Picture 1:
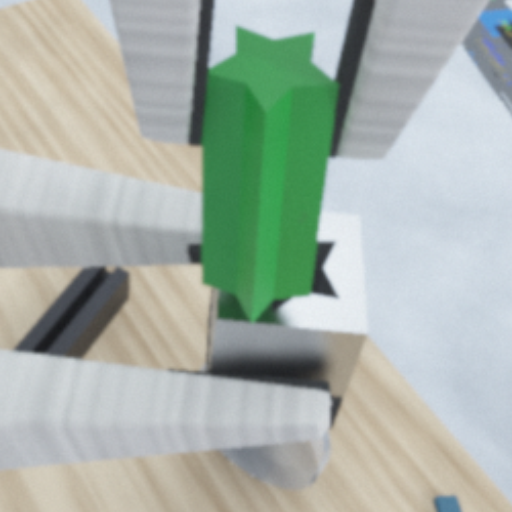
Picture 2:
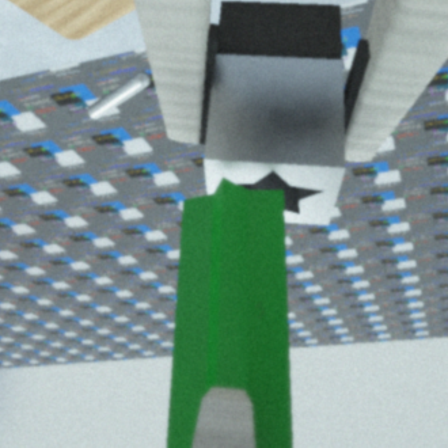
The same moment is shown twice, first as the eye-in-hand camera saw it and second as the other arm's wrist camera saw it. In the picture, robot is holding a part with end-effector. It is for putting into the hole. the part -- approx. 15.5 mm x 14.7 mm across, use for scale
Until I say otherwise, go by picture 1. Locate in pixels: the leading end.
(256, 276)
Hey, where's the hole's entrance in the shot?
(291, 264)
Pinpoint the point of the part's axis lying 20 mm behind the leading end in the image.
(263, 183)
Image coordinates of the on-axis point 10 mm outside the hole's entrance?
(300, 226)
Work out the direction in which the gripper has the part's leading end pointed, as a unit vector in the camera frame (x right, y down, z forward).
[0.03, 0.74, 0.68]
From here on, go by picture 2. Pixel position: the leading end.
(236, 202)
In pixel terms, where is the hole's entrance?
(271, 194)
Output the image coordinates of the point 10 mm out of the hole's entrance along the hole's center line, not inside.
(268, 254)
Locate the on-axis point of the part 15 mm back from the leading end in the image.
(235, 300)
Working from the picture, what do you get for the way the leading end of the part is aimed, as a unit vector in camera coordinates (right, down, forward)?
[0.05, -0.80, 0.59]
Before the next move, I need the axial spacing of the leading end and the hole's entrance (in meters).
0.0043
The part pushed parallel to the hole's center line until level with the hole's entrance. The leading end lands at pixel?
(238, 177)
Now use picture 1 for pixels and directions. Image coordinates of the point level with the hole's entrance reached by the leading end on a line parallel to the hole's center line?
(253, 292)
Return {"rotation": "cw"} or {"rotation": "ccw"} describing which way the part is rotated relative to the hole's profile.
{"rotation": "ccw"}
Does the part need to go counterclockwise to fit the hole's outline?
No
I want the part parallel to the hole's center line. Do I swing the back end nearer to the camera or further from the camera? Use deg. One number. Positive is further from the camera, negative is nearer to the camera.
-3
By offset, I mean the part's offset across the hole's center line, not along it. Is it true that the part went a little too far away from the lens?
No
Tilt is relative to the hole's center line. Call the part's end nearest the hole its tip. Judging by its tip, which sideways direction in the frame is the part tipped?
Right
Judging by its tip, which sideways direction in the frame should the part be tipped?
Left
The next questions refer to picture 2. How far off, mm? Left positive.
5.4 mm
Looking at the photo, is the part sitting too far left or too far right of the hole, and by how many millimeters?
Too far left, 5.4 mm
